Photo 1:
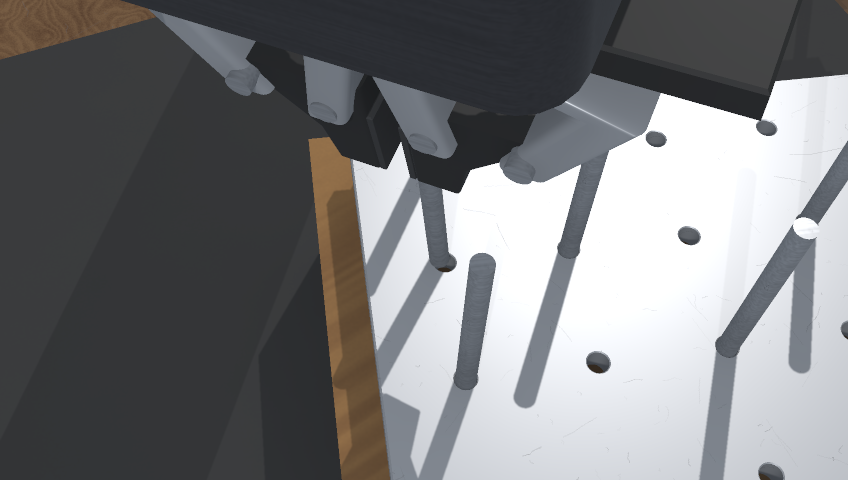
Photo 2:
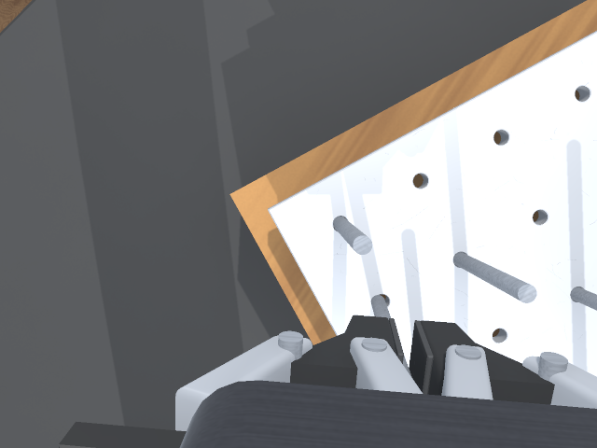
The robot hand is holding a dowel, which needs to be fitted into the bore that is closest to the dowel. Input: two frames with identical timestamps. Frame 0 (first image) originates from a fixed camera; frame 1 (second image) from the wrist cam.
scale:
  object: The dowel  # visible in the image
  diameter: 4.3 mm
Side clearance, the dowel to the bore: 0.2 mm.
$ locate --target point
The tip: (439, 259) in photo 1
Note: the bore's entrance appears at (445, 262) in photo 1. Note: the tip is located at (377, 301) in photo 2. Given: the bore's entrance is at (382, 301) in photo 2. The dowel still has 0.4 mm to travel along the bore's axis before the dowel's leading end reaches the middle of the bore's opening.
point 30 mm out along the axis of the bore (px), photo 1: (451, 181)
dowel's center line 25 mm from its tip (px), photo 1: (431, 196)
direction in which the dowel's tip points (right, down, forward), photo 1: [0.07, 0.50, 0.86]
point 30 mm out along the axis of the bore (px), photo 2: (404, 331)
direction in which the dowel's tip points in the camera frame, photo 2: [0.05, -0.17, 0.98]
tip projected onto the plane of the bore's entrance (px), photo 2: (377, 301)
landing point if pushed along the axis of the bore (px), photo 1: (439, 259)
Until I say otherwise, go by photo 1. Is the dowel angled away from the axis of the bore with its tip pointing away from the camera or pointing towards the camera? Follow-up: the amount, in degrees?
away, 2°
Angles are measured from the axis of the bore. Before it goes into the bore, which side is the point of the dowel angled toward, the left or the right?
It's angled toward the right.
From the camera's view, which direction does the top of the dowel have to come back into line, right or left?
Right
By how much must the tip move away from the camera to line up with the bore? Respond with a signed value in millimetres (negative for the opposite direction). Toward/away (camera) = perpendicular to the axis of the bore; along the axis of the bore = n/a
-1
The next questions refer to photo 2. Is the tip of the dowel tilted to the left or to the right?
The tip is tilted to the right.
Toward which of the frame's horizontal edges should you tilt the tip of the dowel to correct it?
Toward the bottom edge
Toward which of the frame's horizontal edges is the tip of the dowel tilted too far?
Toward the top edge
